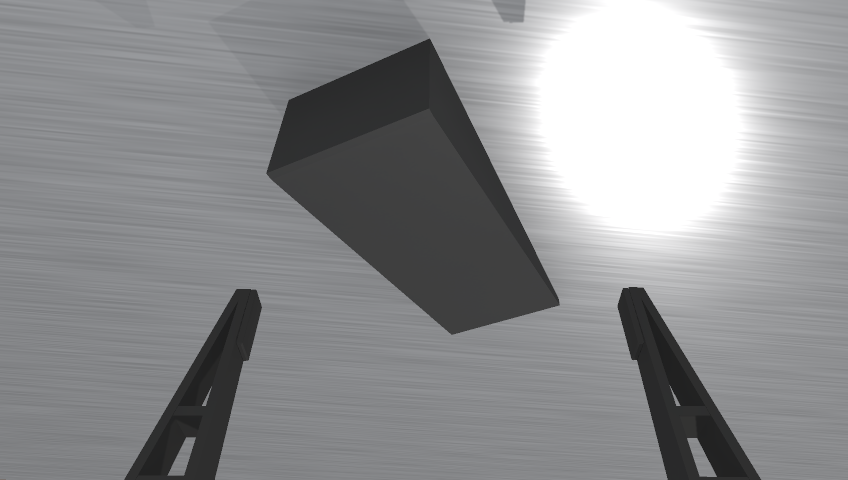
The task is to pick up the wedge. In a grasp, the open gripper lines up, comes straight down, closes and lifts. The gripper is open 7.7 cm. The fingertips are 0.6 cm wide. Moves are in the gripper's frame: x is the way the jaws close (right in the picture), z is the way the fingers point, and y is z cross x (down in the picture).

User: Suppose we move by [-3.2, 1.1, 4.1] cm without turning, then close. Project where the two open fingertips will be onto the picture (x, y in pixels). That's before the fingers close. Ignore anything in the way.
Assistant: [180, 208] and [460, 206]

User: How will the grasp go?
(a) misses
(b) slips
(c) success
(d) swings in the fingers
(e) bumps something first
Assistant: e

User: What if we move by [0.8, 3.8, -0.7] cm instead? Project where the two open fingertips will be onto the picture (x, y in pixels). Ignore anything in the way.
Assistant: [317, 420] and [627, 420]

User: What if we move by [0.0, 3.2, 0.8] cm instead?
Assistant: [290, 353] and [588, 352]

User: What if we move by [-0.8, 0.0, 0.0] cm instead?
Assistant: [224, 298] and [583, 296]

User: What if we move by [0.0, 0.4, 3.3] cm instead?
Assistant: [288, 208] and [589, 206]

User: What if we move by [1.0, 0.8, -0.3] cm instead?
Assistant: [309, 331] and [662, 330]

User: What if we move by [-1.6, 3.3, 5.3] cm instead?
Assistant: [263, 236] and [509, 234]

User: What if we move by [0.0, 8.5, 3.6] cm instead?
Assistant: [329, 375] and [549, 375]
